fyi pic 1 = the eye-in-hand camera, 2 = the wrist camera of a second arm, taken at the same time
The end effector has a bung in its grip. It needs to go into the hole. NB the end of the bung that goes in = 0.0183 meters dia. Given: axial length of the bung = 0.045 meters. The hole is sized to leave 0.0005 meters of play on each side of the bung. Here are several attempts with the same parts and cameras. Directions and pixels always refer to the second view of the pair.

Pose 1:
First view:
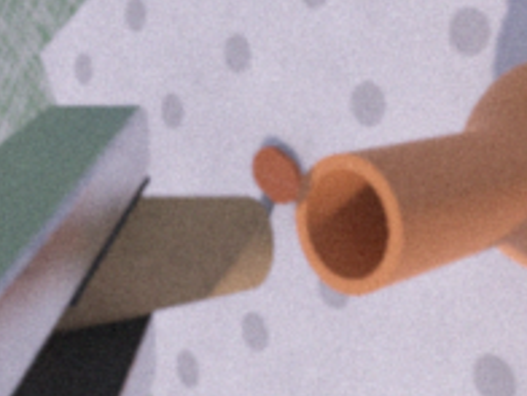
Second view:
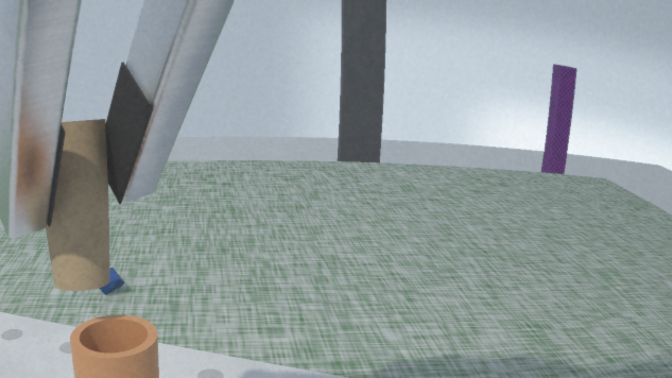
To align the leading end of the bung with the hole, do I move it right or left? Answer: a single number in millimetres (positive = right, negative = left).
+7
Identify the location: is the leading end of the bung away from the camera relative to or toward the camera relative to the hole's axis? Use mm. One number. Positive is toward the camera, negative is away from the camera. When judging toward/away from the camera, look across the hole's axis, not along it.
-9
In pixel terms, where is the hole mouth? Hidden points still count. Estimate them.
x=113, y=335
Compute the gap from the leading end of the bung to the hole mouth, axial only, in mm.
13 mm

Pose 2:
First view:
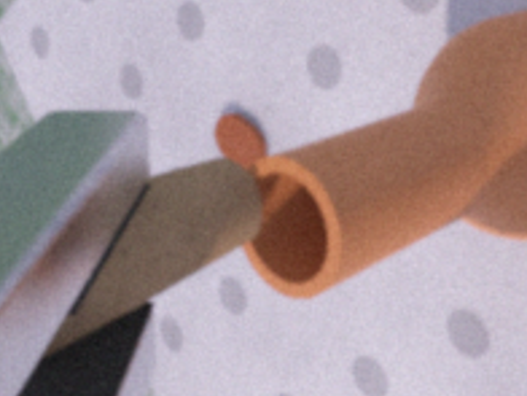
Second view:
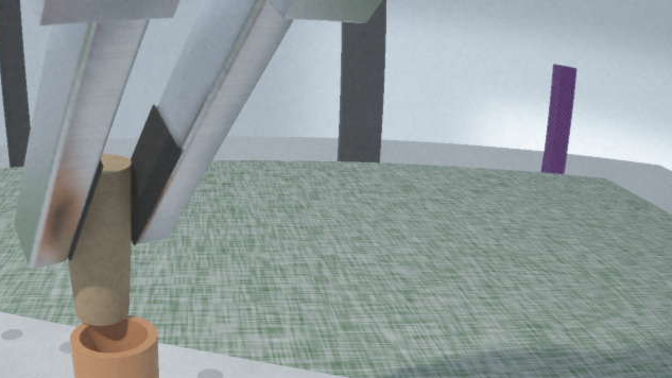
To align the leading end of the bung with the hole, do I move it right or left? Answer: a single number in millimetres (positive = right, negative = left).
+3
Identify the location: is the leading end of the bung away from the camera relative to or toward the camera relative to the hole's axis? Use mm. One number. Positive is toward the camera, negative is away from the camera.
-12
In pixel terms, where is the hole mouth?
x=113, y=335
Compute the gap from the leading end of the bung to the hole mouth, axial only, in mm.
1 mm

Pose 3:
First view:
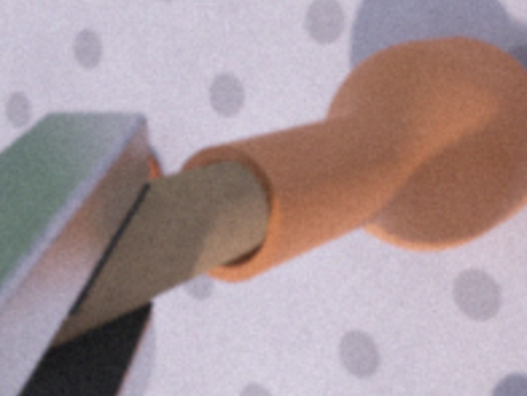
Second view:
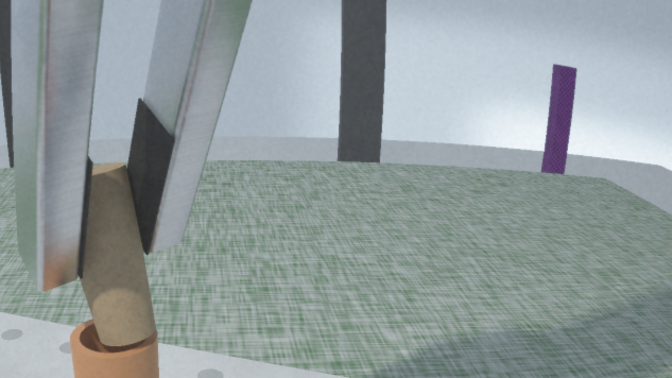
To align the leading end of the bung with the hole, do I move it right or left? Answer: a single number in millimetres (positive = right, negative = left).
-4
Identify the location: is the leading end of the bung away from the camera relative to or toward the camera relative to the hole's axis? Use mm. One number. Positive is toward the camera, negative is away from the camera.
+2
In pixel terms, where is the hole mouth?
x=113, y=335
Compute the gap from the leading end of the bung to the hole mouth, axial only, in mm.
2 mm
